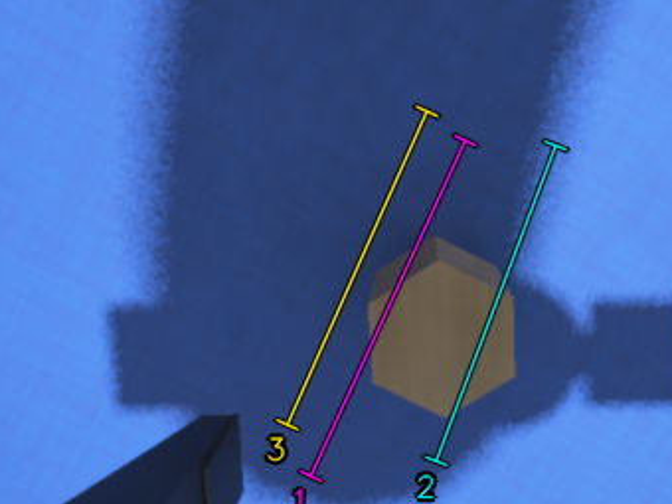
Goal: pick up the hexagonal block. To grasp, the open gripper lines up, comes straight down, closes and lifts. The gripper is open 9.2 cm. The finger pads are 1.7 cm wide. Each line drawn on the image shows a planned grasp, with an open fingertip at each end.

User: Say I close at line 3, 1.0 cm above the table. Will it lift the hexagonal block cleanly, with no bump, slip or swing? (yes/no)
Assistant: no
